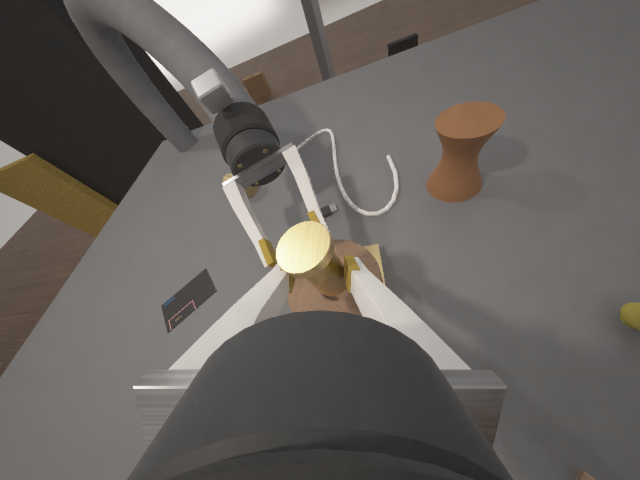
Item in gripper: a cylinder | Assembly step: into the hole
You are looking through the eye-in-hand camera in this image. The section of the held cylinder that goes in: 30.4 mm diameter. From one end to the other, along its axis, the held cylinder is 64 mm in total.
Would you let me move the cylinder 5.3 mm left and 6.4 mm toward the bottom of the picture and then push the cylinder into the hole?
Not yet. That move goes the wrong way. Tilt the cylinder's tail end 4 degrees right, pivoting on its lower end. Shift the cylinder 5.3 mm left and 6.4 mm toward the top of the picture. Then push it straight in.
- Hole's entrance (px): (334,284)
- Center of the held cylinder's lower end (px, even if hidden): (333,280)
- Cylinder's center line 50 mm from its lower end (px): (310,254)
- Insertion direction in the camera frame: [0.31, 0.52, 0.79]
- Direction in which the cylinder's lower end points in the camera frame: [0.38, 0.50, 0.78]
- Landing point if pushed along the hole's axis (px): (340,289)
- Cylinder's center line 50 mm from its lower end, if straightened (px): (314,253)
